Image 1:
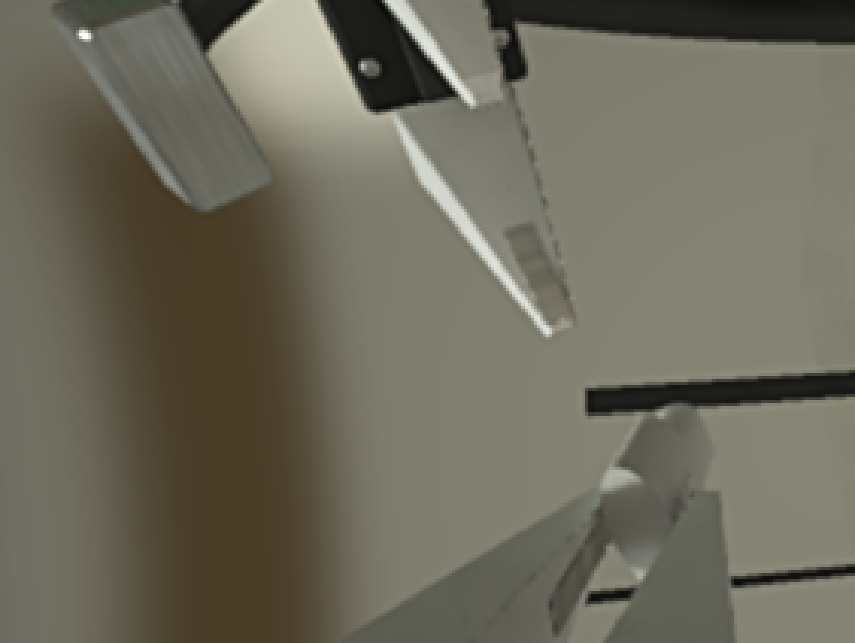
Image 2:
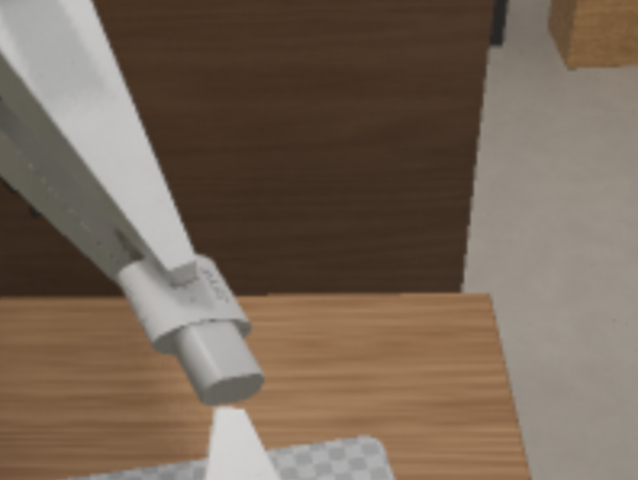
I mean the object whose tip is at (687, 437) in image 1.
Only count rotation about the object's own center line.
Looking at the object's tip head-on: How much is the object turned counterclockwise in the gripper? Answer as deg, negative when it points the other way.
-18
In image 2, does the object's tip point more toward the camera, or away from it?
Toward
